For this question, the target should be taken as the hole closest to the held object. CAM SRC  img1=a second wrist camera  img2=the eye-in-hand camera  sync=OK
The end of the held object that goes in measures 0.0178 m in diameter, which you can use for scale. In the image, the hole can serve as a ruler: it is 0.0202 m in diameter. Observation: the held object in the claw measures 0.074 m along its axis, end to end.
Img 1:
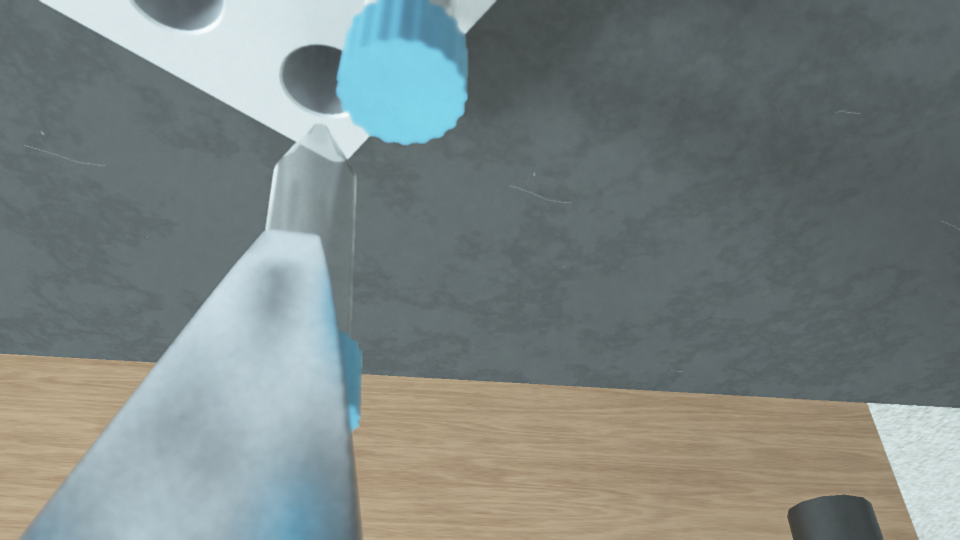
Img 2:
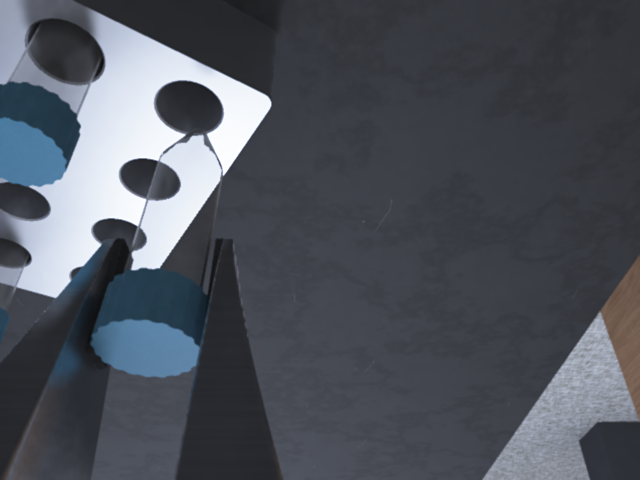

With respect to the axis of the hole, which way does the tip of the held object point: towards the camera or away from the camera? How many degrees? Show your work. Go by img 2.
Tip at (199, 134)
50 mm back along its center line: (168, 263)
If it were straight, that would be at (171, 273)
The difference has a component of 9.0 px towards the camera
At about 2.38 px/mm, that's 9.0 / 2.38 = 3.8 mm
Its back end leans asin(3.8 / 50) = 4° that way, so its tip points away from the camera
Final answer: 4° away

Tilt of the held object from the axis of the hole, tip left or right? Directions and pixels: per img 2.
right

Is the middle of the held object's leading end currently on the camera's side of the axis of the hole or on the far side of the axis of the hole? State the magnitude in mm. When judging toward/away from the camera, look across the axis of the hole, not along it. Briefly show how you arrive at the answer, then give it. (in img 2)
Img 2: tip at (199, 134), hole at (189, 109)
Img 1: tip at (319, 130), hole at (324, 82)
Let g be the gap along the axis, d the offset away from img 2's camera, and s the offset to the right in img 2
s ≈ 4.4 mm
In img 2 it looks 6.2 mm out along the axis: 0.65 g + 0.76 d - 0.01 s = 6.2
In img 1 it looks 1.2 mm across the axis (right is positive): -0.99 d - 0.13 s = 1.2
Solving: g = 11.7 mm, d = -1.8 mm
Final answer: 1.8 mm to the camera's side

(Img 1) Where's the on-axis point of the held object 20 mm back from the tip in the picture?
(314, 192)

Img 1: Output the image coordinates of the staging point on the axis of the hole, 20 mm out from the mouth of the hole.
(312, 138)

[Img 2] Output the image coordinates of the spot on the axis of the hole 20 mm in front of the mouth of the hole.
(179, 154)

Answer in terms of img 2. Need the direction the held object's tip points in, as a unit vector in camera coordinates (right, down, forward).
[0.00, -0.73, 0.68]

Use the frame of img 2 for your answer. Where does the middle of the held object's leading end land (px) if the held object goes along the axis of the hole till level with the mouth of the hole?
(204, 108)

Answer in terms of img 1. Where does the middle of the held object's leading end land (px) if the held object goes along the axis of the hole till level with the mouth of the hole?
(326, 98)
